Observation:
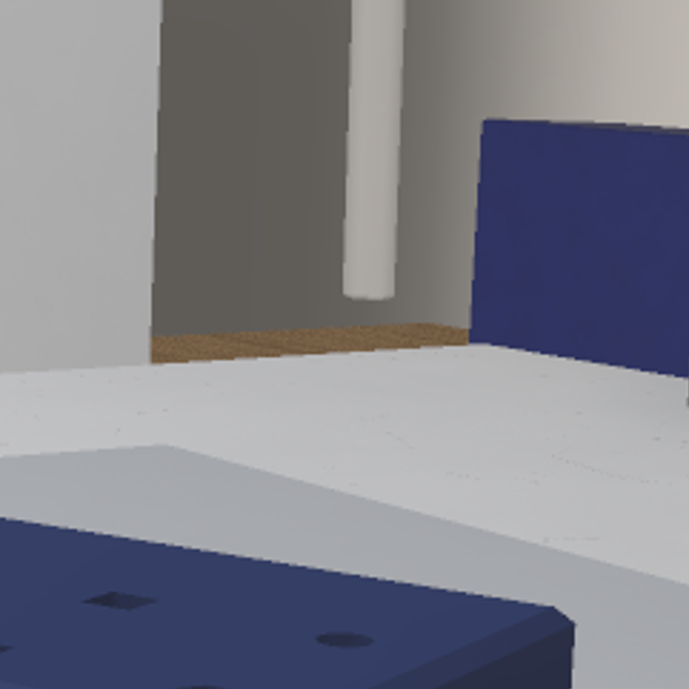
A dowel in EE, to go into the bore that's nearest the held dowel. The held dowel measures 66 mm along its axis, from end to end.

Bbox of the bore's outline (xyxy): [315, 633, 373, 647]
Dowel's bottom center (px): [368, 297]
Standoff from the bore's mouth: 35 mm
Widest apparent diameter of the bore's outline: 59 px
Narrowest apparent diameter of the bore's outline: 14 px
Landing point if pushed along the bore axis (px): [350, 642]
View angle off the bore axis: 76°
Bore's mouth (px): [344, 640]
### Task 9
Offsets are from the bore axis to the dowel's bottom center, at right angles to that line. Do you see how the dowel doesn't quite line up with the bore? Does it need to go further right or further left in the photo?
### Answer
It needs to go further left.
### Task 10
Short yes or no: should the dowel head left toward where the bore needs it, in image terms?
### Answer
Yes
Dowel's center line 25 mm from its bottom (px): [377, 35]
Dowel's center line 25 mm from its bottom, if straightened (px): [381, 35]
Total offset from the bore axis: 1 mm
